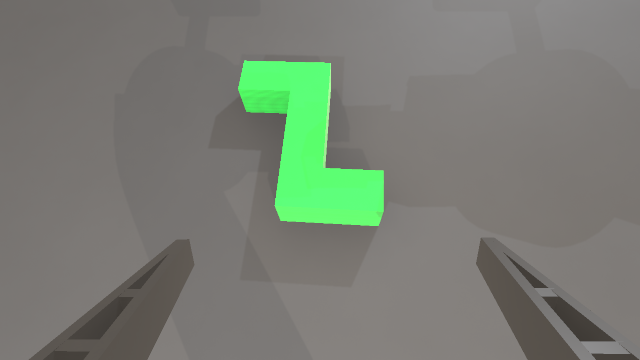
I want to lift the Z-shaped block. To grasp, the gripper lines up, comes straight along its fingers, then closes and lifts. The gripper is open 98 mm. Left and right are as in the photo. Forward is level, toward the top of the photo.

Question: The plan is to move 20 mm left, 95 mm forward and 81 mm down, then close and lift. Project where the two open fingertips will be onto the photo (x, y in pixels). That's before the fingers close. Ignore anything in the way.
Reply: [228, 143] and [375, 140]

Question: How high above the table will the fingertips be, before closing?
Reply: 31 mm

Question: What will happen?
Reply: It slips out as the fingers close.
